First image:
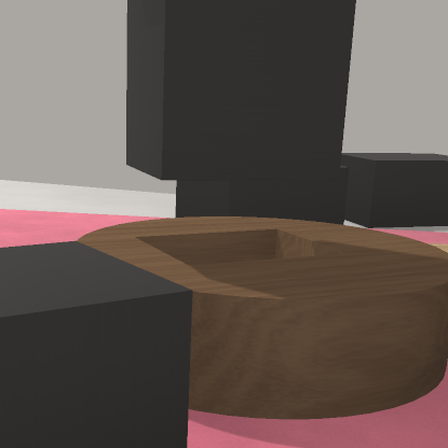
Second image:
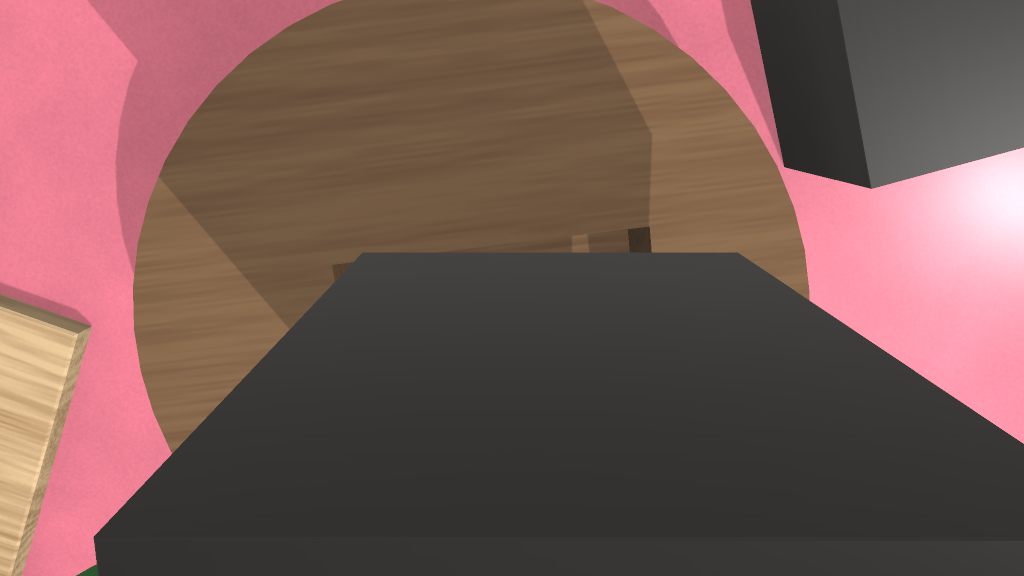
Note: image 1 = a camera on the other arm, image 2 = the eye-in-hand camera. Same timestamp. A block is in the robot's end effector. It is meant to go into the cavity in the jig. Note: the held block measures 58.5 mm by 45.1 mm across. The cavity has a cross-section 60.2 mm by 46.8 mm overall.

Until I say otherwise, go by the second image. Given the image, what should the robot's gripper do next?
Turn the block 7 deg anticlockwise, as seen from its tail end. Move the block 7.4 mm to the left and 3.8 mm away from the viewer. Then guide it straight in.
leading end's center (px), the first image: [227, 171]
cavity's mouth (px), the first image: [238, 244]
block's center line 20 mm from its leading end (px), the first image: [230, 109]
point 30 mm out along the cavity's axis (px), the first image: [243, 158]
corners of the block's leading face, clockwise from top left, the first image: [126, 164], [279, 164], [339, 179], [161, 180]
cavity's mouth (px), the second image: [505, 363]
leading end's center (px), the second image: [548, 389]
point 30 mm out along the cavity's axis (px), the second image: [504, 423]
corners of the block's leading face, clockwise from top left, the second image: [362, 252], [737, 252], [721, 516], [373, 516]
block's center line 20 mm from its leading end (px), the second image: [555, 439]
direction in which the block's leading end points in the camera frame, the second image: [0.00, -0.22, 0.98]
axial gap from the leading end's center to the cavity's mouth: 25.9 mm
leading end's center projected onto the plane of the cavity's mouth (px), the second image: [542, 342]
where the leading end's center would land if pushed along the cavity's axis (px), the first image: [223, 248]

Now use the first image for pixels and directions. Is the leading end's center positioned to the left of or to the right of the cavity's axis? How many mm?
5.0 mm left

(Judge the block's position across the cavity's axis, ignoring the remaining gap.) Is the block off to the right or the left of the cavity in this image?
The left

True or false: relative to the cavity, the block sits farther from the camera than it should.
False

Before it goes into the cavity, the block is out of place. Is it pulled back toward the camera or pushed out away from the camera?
Pulled back
